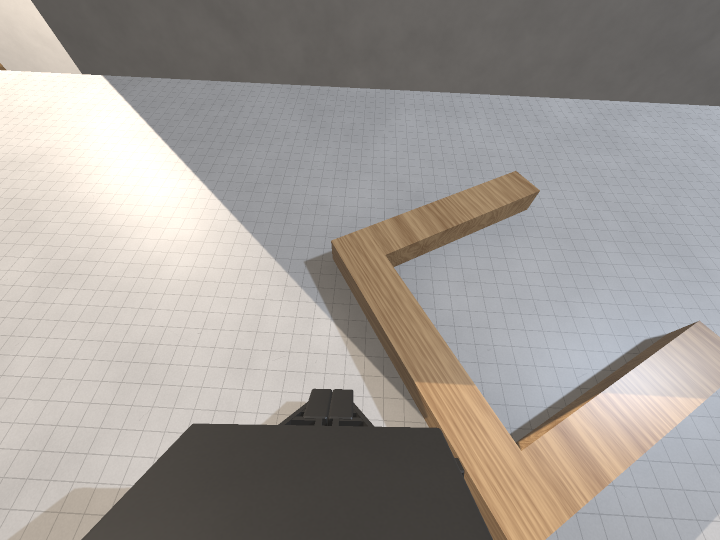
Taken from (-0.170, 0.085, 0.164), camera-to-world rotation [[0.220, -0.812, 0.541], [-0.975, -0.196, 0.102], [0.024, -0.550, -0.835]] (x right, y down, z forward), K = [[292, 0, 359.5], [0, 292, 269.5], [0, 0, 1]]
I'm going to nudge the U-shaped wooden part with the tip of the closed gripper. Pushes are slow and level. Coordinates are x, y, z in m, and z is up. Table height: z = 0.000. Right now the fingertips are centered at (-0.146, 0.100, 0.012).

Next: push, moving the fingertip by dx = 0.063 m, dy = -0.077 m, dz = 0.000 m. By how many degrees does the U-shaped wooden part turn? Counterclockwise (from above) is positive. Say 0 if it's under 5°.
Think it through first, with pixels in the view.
The push goes from (332, 396) to (491, 314).
In the view, it goes mostly right.
The center of mass is at (486, 314).
The push's line passes through the center of mass.
Pushing right, through the center of mass, slides it with almost no turn.
Answer: 0
